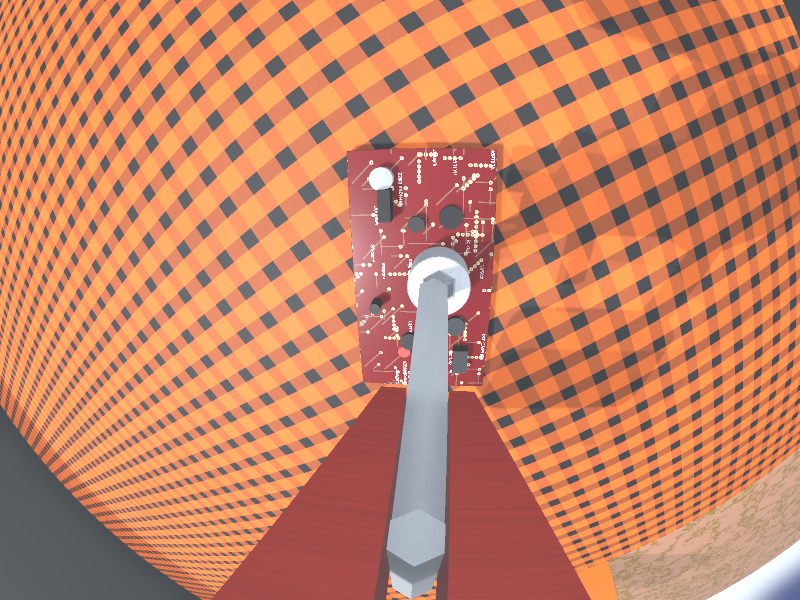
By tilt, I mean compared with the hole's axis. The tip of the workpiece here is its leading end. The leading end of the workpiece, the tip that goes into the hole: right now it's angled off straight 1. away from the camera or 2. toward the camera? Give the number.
2
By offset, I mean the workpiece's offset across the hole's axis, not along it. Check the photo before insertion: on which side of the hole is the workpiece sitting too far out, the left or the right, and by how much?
The left, 1.7 mm
